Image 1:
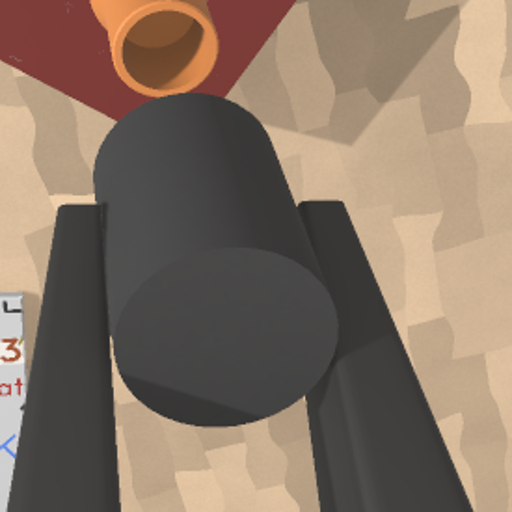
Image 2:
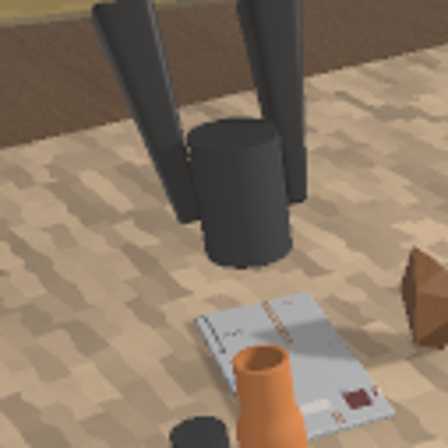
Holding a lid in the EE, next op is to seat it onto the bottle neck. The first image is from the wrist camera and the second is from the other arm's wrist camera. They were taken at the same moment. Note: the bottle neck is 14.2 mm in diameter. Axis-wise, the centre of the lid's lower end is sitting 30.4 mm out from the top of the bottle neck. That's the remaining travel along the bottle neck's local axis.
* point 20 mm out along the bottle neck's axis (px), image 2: [250, 289]
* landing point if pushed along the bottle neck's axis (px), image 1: [155, 55]
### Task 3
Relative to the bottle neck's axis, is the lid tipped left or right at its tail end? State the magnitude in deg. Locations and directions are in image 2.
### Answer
0 degrees
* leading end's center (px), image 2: [249, 249]
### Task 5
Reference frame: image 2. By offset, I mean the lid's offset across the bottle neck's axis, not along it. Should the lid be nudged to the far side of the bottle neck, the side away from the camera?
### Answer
No
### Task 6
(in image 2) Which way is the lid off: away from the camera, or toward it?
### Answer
away
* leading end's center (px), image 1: [184, 173]
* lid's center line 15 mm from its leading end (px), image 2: [241, 192]
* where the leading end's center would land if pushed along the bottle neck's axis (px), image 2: [264, 355]
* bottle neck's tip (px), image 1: [165, 50]
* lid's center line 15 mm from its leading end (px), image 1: [203, 249]
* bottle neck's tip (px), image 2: [260, 358]
